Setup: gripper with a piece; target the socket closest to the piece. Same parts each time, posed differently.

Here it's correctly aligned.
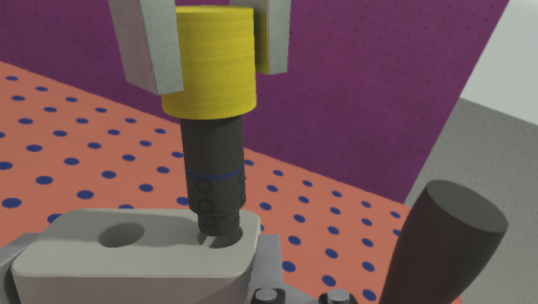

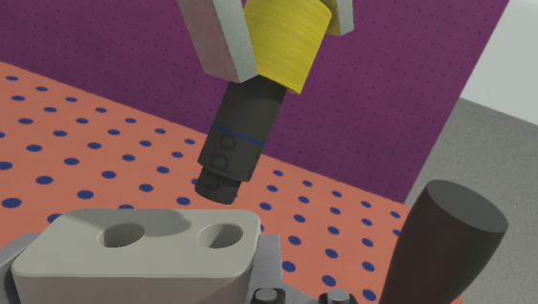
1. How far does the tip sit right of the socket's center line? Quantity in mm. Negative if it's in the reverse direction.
-1.0
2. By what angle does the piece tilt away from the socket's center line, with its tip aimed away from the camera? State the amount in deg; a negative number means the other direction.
-14
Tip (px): (213, 196)
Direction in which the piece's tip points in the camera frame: [-0.38, 0.92, 0.03]
